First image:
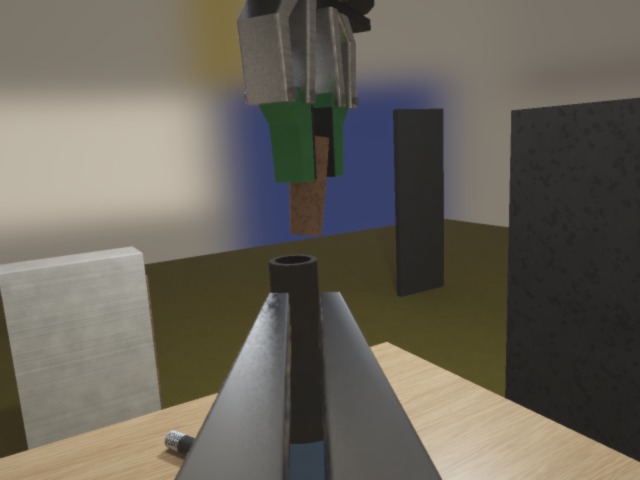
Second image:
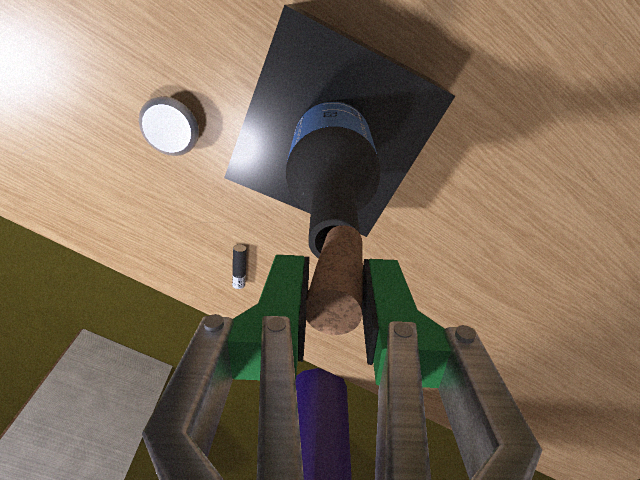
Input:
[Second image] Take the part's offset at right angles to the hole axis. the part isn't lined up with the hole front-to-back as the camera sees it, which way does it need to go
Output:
back, away from the camera
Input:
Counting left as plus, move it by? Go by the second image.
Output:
3.9 mm
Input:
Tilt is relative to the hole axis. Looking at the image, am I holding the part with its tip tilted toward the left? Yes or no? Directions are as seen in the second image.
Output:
No
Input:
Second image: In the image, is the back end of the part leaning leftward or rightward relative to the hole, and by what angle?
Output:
Leftward, 6°
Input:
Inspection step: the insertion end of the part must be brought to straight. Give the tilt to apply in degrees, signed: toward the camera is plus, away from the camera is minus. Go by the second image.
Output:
3°
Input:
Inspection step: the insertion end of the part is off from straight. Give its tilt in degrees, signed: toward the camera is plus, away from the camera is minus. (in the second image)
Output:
-3°
